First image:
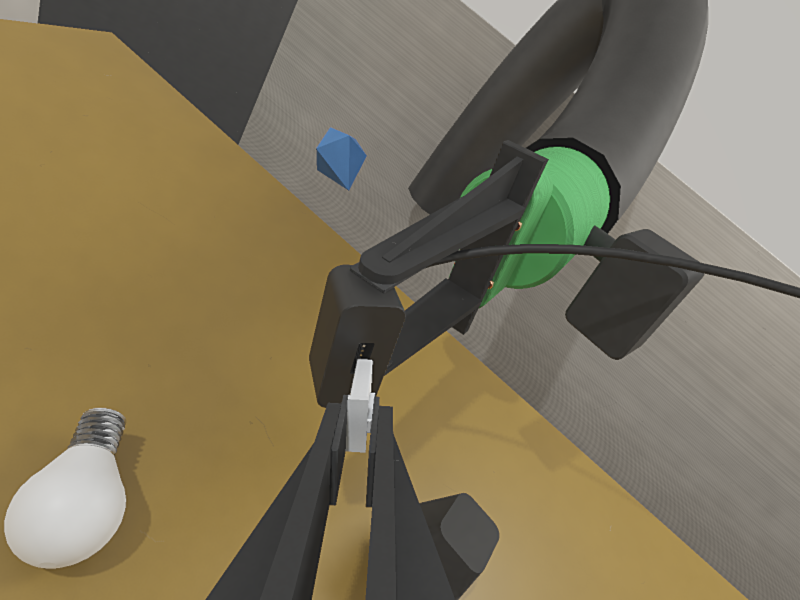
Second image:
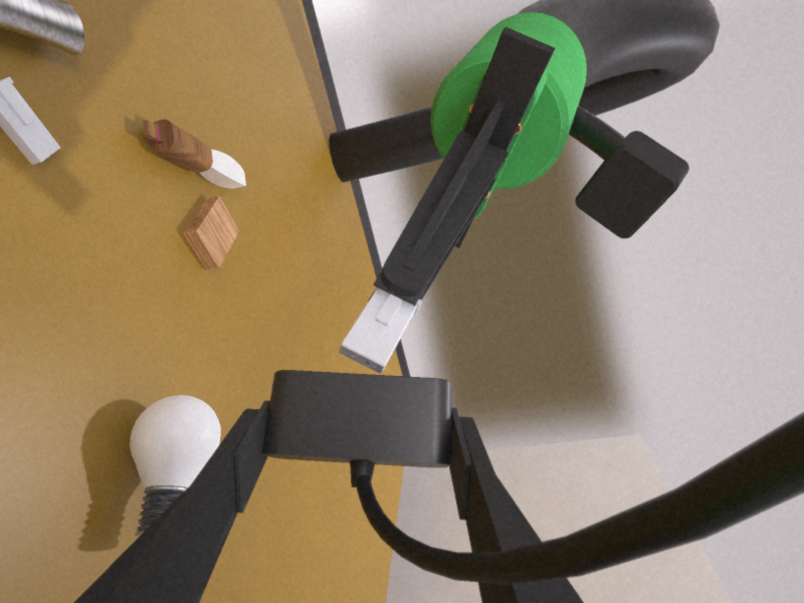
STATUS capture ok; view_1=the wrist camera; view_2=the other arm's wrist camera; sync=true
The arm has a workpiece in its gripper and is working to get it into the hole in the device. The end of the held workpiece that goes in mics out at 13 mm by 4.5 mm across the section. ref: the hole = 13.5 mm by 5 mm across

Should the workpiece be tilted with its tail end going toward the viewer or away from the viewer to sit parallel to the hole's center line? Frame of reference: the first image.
Away

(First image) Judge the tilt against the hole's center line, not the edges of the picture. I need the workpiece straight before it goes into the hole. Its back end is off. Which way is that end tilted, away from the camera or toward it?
Toward the camera.

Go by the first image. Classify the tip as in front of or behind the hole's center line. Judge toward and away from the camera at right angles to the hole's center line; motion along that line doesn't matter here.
Behind

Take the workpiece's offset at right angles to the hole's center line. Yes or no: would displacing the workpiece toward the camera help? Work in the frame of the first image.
Yes

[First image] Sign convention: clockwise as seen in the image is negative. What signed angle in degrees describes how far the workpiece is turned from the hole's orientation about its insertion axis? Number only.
9

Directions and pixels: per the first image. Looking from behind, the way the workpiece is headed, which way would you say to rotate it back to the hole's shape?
Clockwise.
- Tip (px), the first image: [364, 379]
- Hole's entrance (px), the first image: [362, 358]
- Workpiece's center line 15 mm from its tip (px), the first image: [360, 403]
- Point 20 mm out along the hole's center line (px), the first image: [378, 410]
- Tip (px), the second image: [361, 359]
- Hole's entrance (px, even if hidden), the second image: [368, 382]
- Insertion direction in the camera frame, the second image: [-0.05, 0.92, -0.38]
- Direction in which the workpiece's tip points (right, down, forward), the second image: [-0.38, 0.65, -0.66]
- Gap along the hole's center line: 0.0060 m
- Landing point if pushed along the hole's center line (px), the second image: [359, 381]
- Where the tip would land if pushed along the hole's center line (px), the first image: [359, 364]

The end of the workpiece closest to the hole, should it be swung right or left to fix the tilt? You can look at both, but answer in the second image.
It should be swung right.
